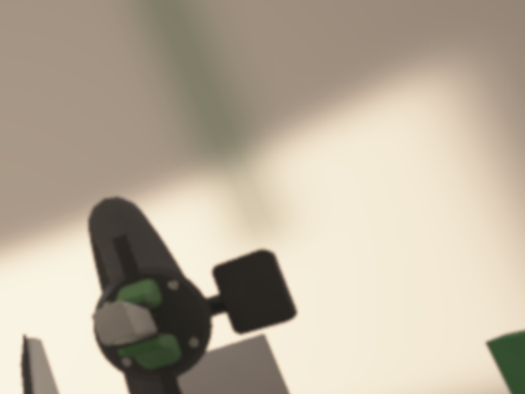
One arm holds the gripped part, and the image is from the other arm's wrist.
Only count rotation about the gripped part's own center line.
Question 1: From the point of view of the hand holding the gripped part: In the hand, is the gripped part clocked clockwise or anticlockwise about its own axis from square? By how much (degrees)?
Clockwise, 4°
